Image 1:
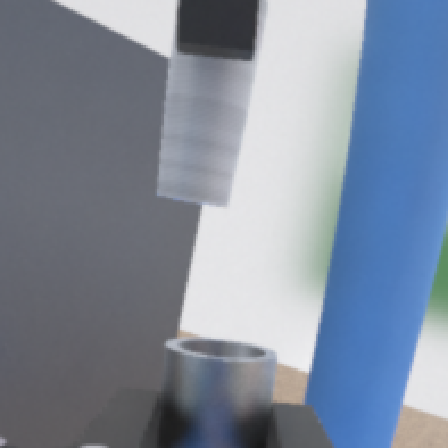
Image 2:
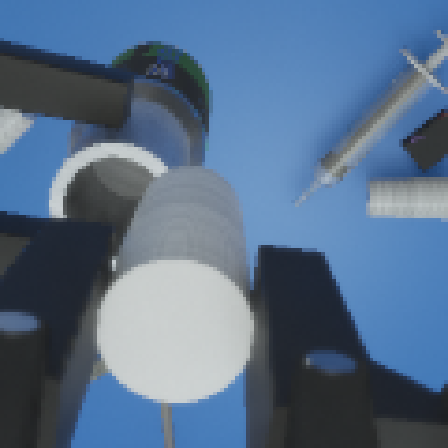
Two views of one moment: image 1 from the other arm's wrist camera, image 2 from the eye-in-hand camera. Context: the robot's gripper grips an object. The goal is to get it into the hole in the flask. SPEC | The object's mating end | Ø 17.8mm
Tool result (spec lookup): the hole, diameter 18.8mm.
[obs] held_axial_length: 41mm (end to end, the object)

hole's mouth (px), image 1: (221, 348)
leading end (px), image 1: (192, 201)
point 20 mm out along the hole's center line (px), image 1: (231, 253)
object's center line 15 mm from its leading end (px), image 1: (203, 130)
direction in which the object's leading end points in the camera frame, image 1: [-0.18, 0.96, 0.22]
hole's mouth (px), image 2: (115, 207)
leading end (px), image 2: (190, 214)
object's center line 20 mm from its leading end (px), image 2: (184, 264)
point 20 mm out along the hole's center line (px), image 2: (103, 241)
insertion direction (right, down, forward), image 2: [-0.03, -0.30, 0.95]
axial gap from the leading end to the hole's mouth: 30 mm
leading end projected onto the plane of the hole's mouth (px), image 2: (196, 168)
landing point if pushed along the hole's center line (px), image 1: (181, 333)
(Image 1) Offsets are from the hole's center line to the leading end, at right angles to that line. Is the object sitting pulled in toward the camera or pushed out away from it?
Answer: Pushed out away from the camera, 14 mm.
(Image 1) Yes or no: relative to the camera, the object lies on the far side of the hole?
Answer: Yes
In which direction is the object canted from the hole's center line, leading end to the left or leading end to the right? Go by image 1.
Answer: left
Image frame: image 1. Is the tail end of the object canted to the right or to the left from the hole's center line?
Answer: right
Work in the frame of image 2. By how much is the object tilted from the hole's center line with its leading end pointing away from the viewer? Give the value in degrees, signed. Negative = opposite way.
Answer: -4
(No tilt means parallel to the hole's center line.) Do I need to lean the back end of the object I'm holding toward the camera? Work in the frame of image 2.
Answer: Yes.
